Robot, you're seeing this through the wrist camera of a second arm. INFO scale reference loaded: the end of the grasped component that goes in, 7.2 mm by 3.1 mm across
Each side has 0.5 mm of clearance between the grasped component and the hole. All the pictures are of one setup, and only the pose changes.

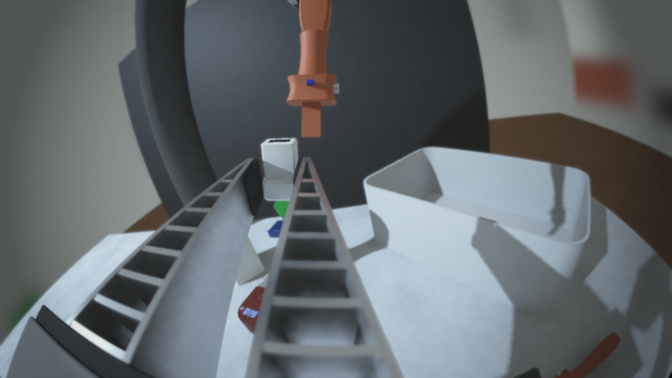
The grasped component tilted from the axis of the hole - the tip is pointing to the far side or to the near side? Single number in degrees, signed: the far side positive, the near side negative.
-17
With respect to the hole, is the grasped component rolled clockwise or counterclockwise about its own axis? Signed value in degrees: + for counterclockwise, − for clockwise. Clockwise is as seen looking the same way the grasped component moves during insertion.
-2
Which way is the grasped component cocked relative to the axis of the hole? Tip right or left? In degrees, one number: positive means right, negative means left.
-4
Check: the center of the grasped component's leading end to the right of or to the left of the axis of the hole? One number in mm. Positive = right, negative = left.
12.5
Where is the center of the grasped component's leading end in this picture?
(311, 136)
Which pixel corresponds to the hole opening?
(279, 140)
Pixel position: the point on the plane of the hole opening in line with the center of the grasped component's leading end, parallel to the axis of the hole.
(311, 139)

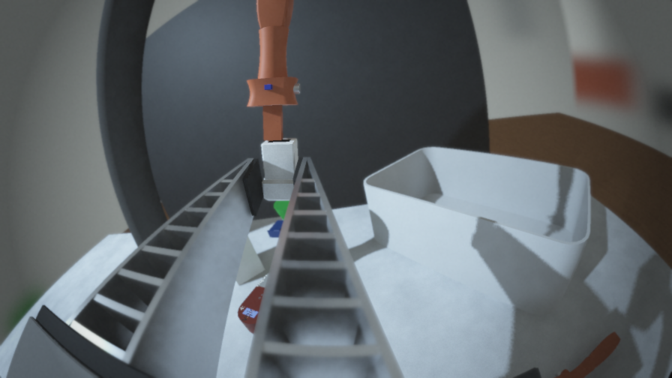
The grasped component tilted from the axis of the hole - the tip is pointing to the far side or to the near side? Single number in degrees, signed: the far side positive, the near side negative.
-6
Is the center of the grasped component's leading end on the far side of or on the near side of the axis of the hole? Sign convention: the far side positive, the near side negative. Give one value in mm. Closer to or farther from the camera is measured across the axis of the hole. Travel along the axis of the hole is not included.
0.9
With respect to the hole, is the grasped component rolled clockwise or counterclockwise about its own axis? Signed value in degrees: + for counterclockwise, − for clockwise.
0
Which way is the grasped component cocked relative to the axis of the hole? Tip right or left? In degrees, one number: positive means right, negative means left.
-2
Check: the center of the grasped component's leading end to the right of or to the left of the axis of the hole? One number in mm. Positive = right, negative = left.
-2.4
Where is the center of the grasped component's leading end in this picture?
(273, 140)
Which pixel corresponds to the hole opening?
(279, 140)
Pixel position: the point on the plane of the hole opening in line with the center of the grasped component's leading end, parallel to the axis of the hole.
(273, 140)

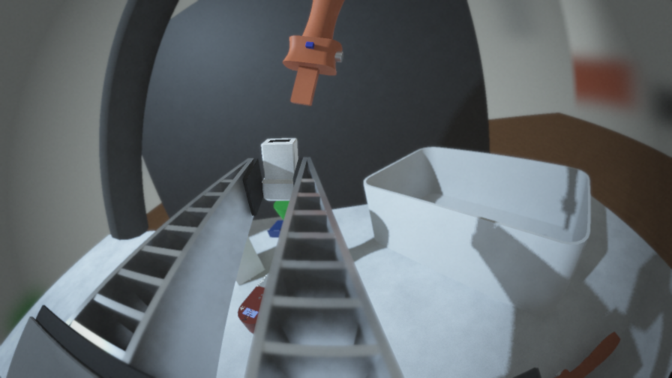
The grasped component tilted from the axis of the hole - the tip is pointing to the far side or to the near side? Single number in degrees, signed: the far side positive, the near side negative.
-12
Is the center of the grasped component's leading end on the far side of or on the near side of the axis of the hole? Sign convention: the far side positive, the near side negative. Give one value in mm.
-6.7
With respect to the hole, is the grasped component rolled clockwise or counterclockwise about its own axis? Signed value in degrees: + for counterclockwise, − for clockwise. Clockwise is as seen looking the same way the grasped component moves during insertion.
-9
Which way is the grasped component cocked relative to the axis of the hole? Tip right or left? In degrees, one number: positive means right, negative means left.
-15
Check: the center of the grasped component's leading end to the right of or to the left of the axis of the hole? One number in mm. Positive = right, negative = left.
8.6
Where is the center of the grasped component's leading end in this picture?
(300, 103)
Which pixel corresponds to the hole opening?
(279, 140)
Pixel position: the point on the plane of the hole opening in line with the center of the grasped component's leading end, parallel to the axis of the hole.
(302, 143)

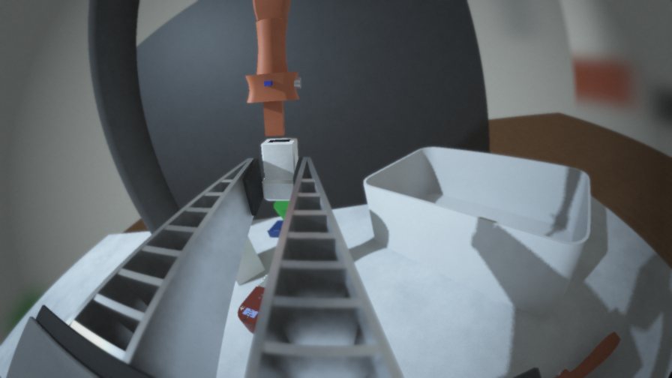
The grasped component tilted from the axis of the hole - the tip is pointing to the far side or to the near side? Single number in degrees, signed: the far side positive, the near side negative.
0
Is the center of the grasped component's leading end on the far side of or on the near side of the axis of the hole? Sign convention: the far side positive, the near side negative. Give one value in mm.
0.4
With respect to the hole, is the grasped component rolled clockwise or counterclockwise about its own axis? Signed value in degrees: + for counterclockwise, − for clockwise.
0
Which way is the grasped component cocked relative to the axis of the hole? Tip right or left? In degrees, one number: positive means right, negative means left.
0
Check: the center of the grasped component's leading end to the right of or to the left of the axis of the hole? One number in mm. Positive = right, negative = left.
-1.6
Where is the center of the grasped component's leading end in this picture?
(275, 135)
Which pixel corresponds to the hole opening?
(279, 140)
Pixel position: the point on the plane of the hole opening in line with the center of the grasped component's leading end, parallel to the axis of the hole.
(275, 140)

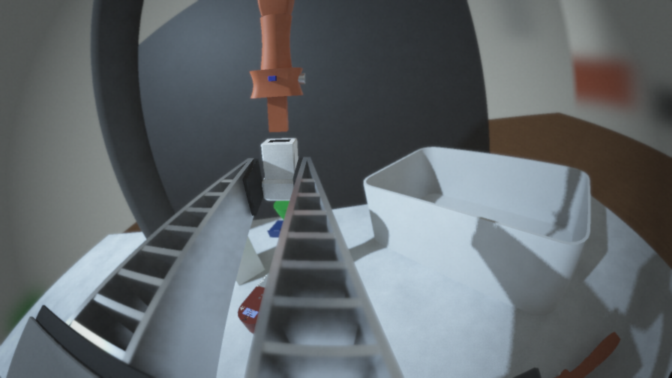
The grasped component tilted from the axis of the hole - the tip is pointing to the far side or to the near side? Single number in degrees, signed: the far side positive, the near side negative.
0
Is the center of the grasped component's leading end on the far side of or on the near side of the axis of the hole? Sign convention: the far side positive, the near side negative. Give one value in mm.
0.0
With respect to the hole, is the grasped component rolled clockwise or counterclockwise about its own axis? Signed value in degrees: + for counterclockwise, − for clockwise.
0
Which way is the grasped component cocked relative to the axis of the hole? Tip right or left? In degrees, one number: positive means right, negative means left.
0
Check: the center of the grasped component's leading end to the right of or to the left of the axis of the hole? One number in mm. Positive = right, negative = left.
0.0
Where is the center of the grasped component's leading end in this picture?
(278, 131)
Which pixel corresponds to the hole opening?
(279, 140)
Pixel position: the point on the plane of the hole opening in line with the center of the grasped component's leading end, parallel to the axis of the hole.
(279, 140)

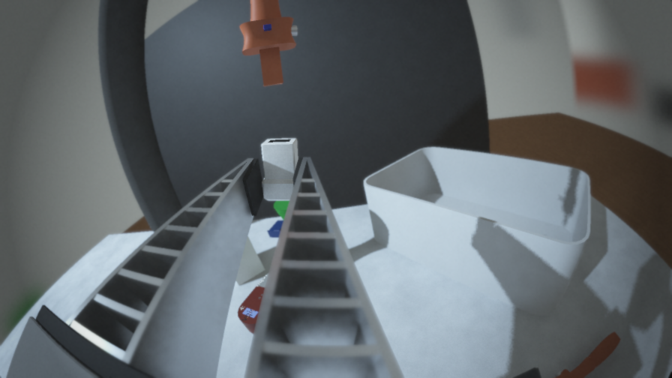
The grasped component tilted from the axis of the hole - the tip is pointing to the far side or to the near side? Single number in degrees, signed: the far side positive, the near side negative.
-4
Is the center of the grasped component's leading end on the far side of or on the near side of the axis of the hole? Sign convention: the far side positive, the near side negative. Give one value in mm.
-3.2
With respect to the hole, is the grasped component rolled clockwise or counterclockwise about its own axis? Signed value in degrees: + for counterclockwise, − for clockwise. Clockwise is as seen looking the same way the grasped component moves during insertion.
16
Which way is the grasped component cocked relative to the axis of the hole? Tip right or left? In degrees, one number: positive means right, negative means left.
6
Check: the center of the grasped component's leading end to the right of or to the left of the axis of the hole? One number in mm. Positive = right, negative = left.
-1.2
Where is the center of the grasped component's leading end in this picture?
(273, 84)
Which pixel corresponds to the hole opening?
(279, 140)
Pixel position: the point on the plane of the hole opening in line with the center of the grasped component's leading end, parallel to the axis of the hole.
(276, 142)

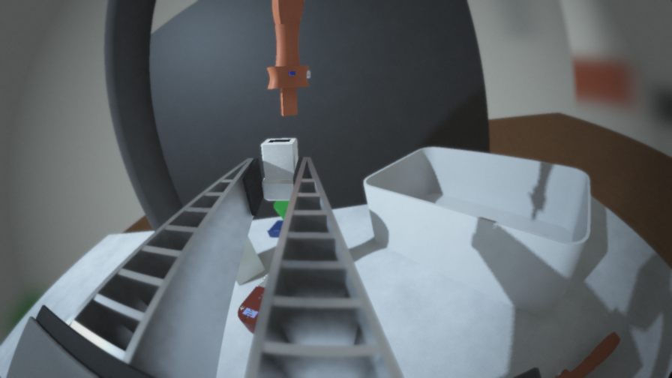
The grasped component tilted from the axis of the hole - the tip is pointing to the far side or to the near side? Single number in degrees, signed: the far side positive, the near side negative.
1
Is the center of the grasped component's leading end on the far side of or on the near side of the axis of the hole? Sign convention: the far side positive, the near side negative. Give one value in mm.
26.1
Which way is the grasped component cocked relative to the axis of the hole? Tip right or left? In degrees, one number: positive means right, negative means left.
0
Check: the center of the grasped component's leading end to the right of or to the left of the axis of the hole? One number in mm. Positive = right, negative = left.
5.0
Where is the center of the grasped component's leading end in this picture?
(289, 115)
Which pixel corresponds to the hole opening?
(279, 140)
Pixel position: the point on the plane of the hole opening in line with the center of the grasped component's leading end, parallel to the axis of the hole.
(290, 128)
